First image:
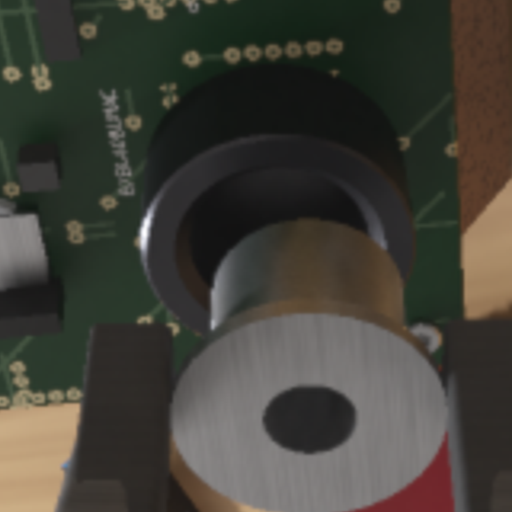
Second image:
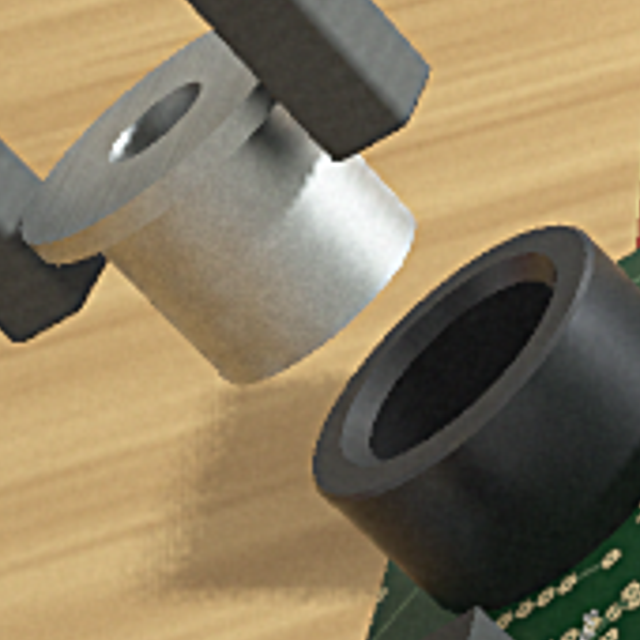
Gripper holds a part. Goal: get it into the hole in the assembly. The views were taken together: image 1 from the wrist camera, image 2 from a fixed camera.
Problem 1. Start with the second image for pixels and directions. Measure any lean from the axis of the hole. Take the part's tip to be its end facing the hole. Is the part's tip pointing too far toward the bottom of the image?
Yes
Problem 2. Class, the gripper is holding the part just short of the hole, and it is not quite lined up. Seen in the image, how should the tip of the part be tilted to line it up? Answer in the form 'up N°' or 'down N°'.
up 2°
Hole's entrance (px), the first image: (280, 251)
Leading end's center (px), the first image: (308, 295)
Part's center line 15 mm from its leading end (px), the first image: (310, 400)
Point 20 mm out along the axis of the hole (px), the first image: (288, 379)
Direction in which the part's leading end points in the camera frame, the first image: [-0.09, -0.65, 0.75]
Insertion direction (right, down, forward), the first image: [-0.13, -0.64, 0.76]
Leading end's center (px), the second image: (318, 295)
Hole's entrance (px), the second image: (448, 356)
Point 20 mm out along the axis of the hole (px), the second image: (263, 173)
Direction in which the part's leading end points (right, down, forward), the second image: [0.56, 0.70, 0.44]
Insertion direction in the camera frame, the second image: [0.59, 0.67, 0.44]
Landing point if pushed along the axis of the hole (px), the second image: (417, 392)
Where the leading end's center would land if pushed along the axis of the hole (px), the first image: (303, 229)
